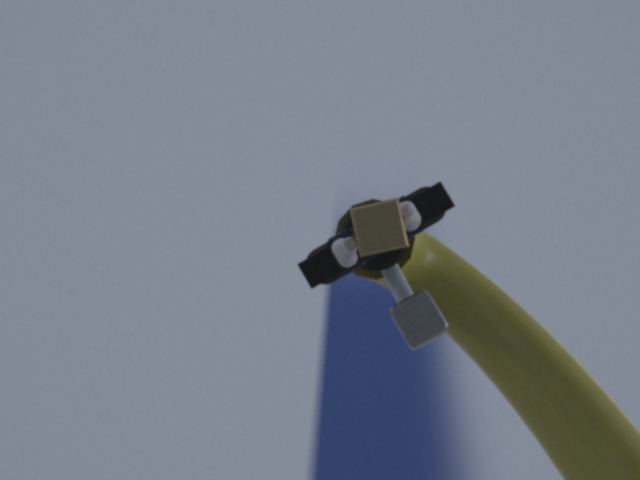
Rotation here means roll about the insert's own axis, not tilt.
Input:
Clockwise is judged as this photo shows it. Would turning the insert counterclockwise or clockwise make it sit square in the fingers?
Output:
counterclockwise
